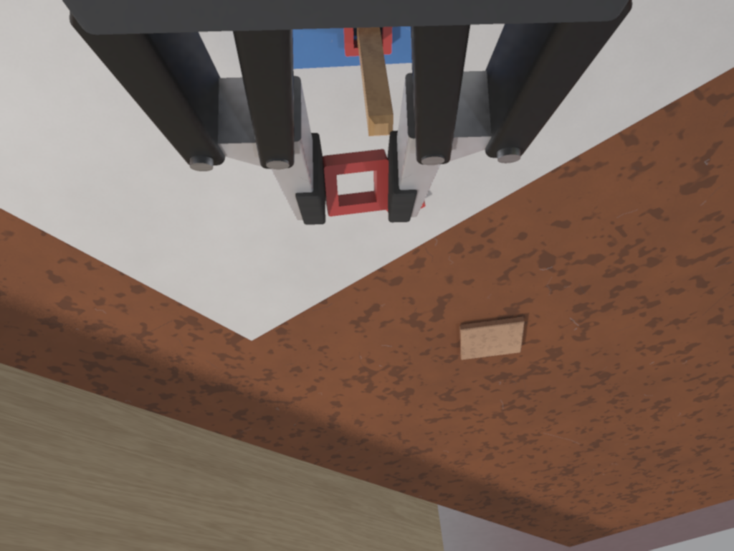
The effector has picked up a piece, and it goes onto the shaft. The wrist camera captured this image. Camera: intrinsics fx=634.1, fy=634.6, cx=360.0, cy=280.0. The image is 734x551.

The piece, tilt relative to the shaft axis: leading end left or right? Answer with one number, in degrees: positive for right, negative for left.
-6
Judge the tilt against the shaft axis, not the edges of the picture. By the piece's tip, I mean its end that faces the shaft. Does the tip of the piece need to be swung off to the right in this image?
Yes.
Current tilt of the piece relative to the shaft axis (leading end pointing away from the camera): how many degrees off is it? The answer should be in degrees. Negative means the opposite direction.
5
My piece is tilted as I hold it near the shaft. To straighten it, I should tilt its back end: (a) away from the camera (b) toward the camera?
a
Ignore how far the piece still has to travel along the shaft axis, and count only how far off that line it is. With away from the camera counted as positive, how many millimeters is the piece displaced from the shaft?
-3.2 mm
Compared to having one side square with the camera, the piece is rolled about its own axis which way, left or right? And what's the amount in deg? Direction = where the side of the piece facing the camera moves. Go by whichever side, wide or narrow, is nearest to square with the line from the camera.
Right, 9°
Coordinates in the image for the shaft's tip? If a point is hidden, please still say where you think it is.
x=381, y=129
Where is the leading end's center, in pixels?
x=354, y=177
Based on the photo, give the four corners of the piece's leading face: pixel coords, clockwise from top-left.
x=321, y=155, x=384, y=147, x=384, y=198, x=325, y=205
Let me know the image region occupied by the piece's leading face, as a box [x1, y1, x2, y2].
[321, 147, 384, 205]
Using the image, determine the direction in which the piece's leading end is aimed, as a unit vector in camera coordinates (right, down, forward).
[-0.16, -0.71, 0.69]
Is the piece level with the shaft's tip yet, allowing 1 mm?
No
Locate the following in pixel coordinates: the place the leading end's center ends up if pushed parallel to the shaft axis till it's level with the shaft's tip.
x=349, y=124
